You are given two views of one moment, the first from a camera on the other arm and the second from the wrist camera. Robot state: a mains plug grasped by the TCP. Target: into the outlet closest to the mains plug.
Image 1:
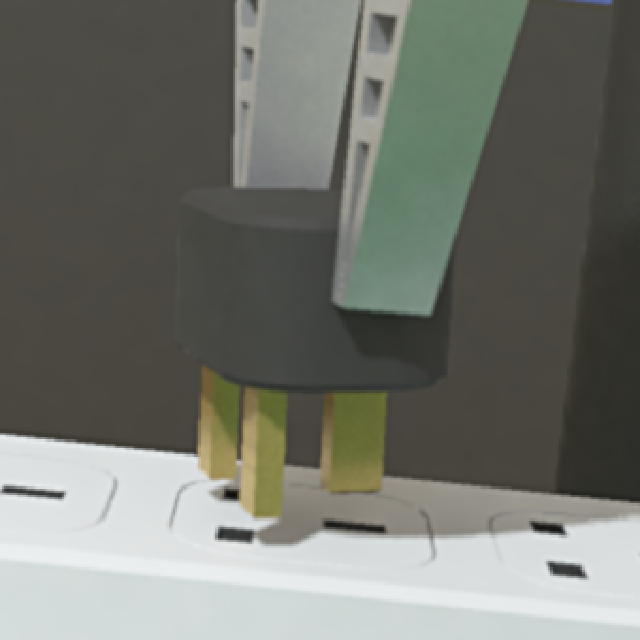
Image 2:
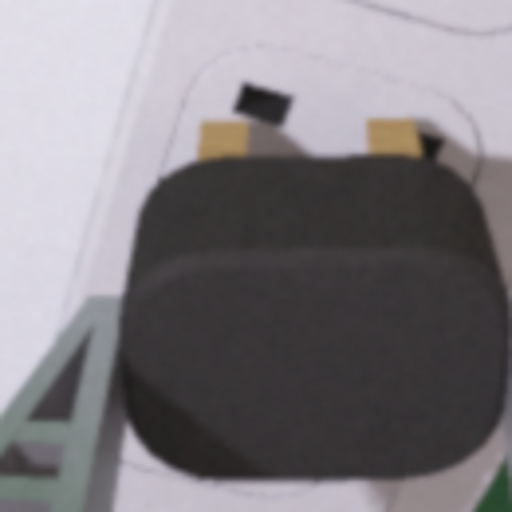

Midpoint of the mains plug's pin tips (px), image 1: (301, 492)
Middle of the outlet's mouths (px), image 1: (303, 521)
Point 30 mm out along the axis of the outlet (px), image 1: (326, 317)
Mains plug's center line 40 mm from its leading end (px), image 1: (314, 214)
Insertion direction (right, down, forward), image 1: [-0.11, 0.98, 0.15]
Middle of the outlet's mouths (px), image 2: (317, 181)
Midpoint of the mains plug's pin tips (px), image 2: (307, 191)
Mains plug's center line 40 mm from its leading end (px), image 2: (316, 371)
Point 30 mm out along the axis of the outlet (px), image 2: (320, 314)
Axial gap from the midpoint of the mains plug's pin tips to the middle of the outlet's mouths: 4.7 mm
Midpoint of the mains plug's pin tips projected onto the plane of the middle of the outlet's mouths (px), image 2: (307, 173)
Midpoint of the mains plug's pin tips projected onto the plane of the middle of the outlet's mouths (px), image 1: (297, 524)

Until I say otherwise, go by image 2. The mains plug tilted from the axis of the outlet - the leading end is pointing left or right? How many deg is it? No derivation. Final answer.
Left, 1°

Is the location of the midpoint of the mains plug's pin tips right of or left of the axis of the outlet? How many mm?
Left, 1.4 mm

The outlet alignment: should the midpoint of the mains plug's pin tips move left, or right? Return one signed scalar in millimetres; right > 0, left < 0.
1.4

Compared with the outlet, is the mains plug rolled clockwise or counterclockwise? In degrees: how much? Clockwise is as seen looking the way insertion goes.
Counterclockwise, 18°

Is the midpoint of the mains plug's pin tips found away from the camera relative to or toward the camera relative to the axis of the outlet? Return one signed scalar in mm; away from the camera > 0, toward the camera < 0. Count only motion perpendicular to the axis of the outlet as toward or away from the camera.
-1.3

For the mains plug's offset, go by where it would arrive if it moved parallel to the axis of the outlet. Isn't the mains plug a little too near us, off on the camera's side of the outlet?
Yes

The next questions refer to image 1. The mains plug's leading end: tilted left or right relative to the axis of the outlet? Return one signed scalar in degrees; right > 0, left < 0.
4

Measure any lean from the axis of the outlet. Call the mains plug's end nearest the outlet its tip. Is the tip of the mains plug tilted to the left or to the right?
The tip is tilted to the right.

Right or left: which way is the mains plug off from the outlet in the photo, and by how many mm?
Left, 0.7 mm
